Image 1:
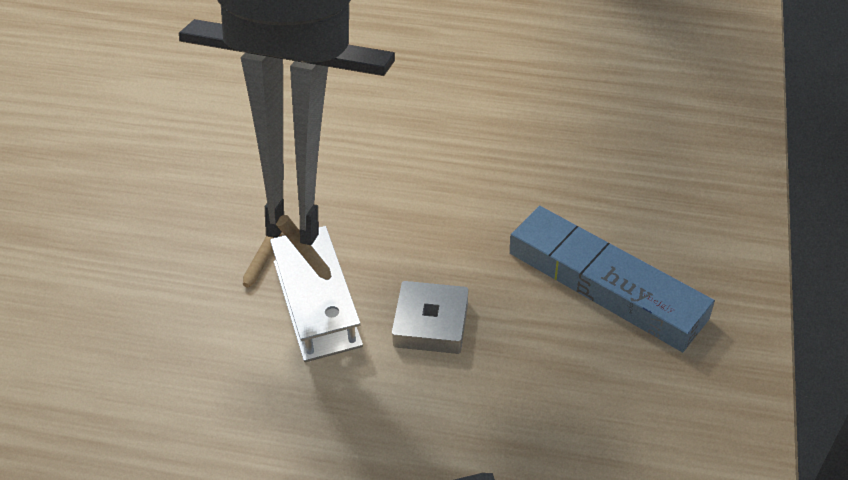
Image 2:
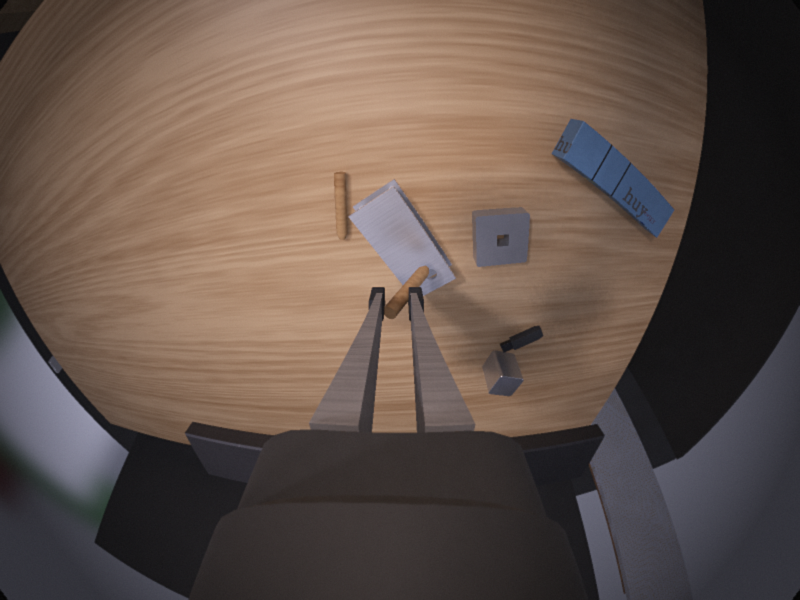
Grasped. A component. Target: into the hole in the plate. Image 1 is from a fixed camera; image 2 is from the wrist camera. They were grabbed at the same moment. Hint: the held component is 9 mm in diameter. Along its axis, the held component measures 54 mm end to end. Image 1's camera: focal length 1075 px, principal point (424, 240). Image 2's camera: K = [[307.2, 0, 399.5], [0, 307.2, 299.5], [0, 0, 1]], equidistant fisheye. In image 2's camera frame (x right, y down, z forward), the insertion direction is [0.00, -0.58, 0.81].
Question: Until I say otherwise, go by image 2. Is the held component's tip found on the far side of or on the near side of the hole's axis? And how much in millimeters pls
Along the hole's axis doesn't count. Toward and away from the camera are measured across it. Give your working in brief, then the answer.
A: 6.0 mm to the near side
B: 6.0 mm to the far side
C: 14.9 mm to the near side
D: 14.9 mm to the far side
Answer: Image 2: tip at (425, 268), hole at (431, 274)
Image 1: tip at (328, 277), hole at (332, 311)
Let g be the gap along the axis, d the offset away from image 2's camera, and s the offset to the right in image 2
s ≈ -3.2 mm
In image 2 it looks -4.6 mm out along the axis: 0.52 g + 0.85 d + 0.01 s = -4.6
In image 1 it looks 21.6 mm out along the axis: 0.62 g - 0.76 d - 0.2 s = 21.6
Solving: g = 15.6 mm, d = -14.9 mm
Answer: C
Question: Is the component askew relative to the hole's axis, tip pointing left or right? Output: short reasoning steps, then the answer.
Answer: Tip at (425, 268)
50 mm back along its center line: (392, 308)
If it were straight, that would be at (431, 312)
The difference has a component of 38.5 px left
At about 1.71 px/mm, that's 38.5 / 1.71 = 22.5 mm
Its rear end leans asin(22.5 / 50) = 27° that way, so its tip points right
Answer: right
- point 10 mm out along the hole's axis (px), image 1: (330, 301)
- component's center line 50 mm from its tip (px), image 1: (286, 225)
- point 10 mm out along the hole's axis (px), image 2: (432, 281)
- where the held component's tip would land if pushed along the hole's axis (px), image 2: (424, 258)
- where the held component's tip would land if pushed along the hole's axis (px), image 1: (330, 293)
